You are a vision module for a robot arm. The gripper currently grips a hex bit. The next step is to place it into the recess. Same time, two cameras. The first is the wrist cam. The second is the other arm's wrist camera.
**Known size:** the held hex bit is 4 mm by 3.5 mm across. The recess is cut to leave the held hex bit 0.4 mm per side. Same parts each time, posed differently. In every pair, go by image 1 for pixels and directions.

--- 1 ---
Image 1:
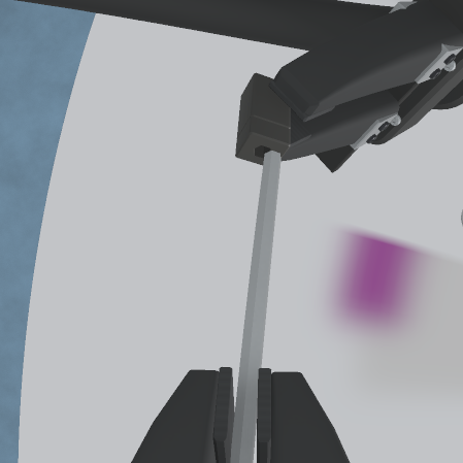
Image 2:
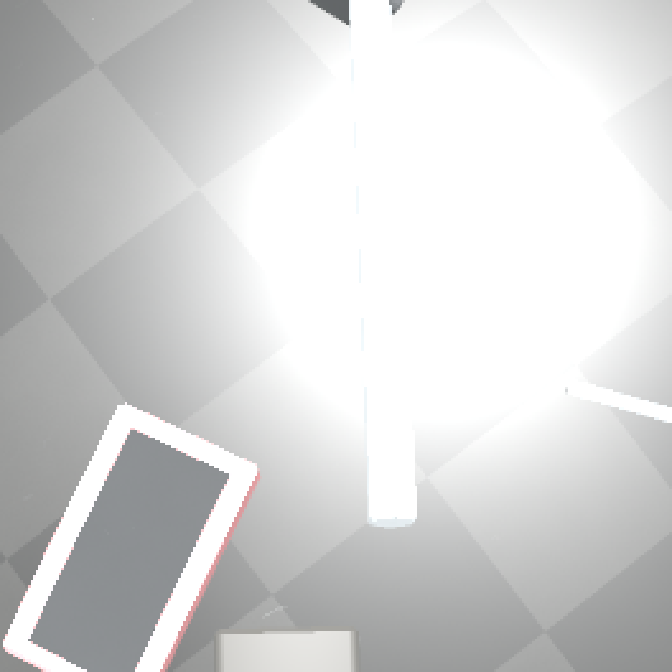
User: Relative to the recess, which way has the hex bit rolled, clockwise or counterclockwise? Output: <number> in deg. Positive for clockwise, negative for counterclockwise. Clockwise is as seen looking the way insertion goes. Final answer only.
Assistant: -1

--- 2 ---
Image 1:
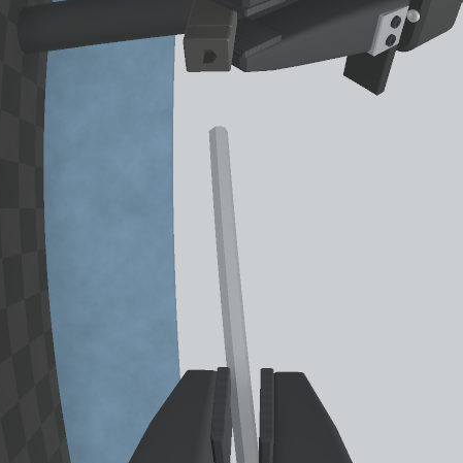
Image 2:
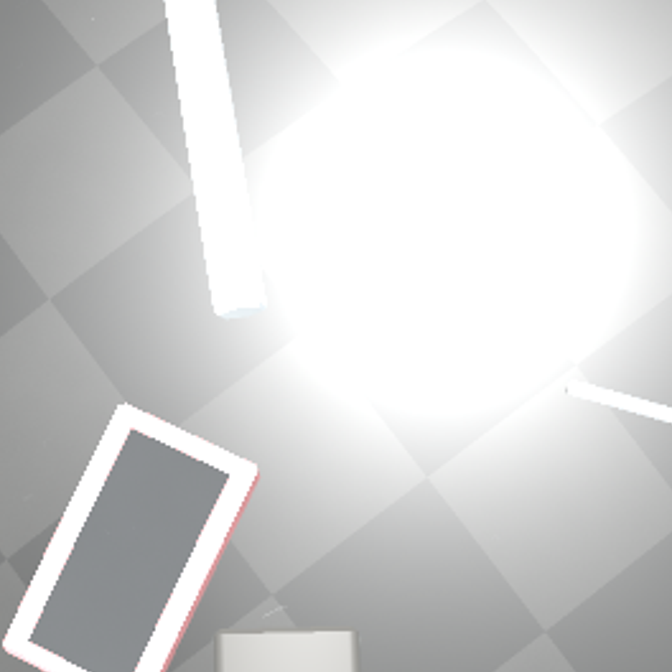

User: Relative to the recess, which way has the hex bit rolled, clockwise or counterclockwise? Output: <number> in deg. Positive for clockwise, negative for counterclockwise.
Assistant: 15

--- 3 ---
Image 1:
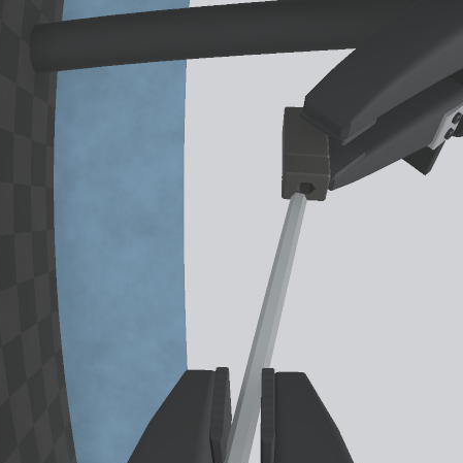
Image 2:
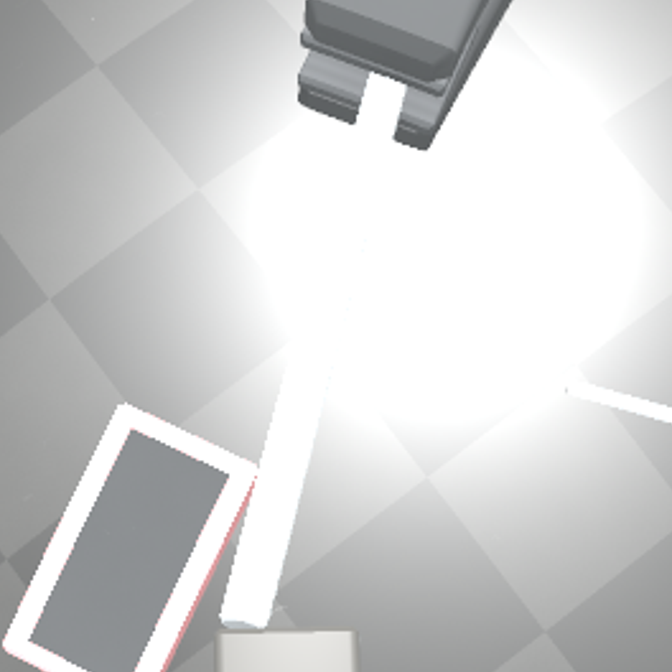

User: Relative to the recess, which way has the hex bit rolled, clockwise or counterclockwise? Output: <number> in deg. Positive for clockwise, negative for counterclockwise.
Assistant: 1

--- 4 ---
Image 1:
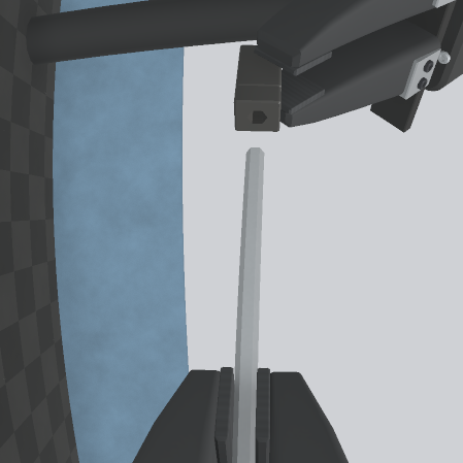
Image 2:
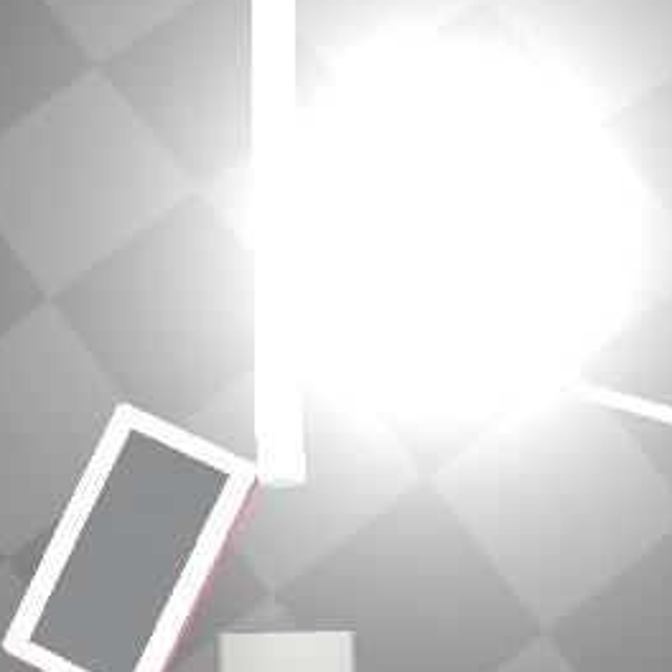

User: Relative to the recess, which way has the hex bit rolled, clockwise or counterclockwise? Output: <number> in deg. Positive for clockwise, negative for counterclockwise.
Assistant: 0

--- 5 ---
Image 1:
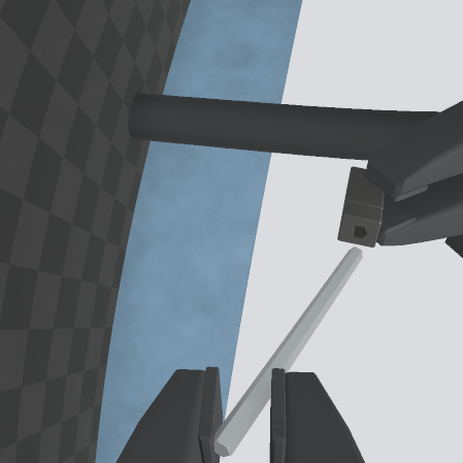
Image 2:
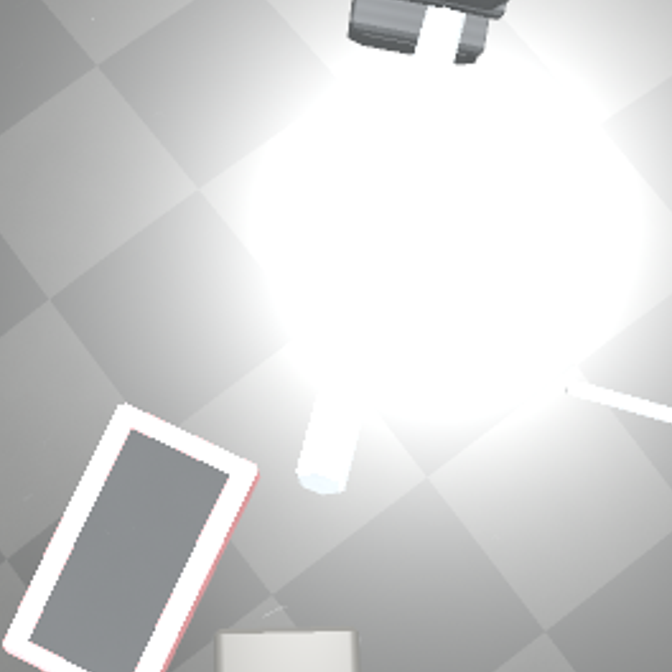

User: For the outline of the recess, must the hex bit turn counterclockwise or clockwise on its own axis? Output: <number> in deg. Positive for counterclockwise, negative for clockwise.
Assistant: 10
